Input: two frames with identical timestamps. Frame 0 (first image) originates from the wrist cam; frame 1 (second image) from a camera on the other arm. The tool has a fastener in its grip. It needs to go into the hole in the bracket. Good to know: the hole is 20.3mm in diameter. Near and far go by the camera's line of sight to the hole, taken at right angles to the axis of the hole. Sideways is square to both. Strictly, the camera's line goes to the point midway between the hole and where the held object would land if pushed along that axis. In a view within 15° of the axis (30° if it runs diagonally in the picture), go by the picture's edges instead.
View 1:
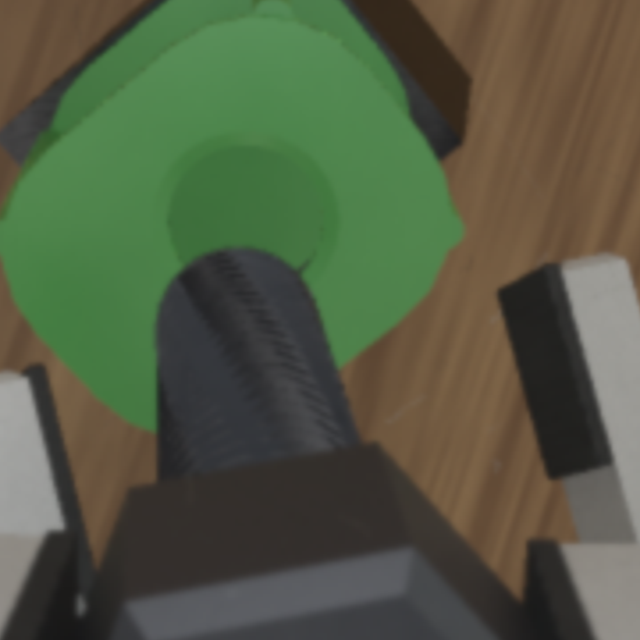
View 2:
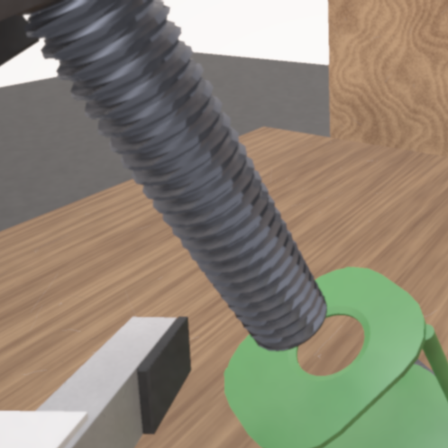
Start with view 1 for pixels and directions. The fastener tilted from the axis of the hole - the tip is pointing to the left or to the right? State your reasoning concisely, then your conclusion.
Tip at (237, 322)
50 mm back along its center line: (264, 495)
If it were straight, that would be at (236, 504)
The difference has a component of 28.3 px to the right
At about 11.02 px/mm, that's 28.3 / 11.02 = 2.6 mm
Its back end leans asin(2.6 / 50) = 3° that way, so its tip points to the left
Final answer: left
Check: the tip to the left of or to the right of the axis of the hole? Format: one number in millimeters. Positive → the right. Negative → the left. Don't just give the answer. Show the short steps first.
Tip at (237, 322), hole at (245, 223)
Gap along the axis ≈ 19.8 mm
Pushed straight in, it lands at (237, 272)
Its miss has a component of 8.1 px to the left
Scale that way ≈ 7.69 px/mm
Offset = 8.1 / 7.69 = 1.1 mm
Final answer: -1.1
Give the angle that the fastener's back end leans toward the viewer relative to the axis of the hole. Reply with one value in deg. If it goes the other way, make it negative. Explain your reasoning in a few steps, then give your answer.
If it were straight, the fastener would be seen about 19° from end-on
It's seen about 19° from end-on
Its back end leans 19 - 19 = 0°
Final answer: 0
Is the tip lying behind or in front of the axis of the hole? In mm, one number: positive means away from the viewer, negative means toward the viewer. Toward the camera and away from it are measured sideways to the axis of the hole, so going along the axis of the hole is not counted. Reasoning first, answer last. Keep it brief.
View 1: tip at (237, 322), hole at (245, 223)
View 2: tip at (290, 318), hole at (328, 341)
Let g be the gap along the axis, d the offset away from view 1's camera, and s the offset to the right in view 1
s ≈ -1.0 mm
In view 1 it looks 11.7 mm out along the axis: 0.27 g + 0.96 d + 0.01 s = 11.7
In view 2 it looks 9.6 mm out along the axis: 0.67 g - 0.63 d - 0.39 s = 9.6
Solving: g = 19.9 mm, d = 6.6 mm
Final answer: +6.6
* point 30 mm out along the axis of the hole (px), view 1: (246, 297)
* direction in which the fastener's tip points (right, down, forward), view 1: [-0.12, -0.35, 0.93]
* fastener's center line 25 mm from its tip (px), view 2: (243, 245)
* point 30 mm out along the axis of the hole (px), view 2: (278, 270)
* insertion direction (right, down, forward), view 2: [0.36, 0.65, 0.67]
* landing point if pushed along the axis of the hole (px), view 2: (322, 362)
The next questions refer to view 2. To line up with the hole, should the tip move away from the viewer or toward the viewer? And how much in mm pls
away, 4.9 mm
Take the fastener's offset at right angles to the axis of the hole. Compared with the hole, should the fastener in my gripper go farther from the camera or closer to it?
It should go farther from the camera.
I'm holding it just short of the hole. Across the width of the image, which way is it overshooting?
To the left.
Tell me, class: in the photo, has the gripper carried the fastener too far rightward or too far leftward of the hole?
It has carried it too far leftward.
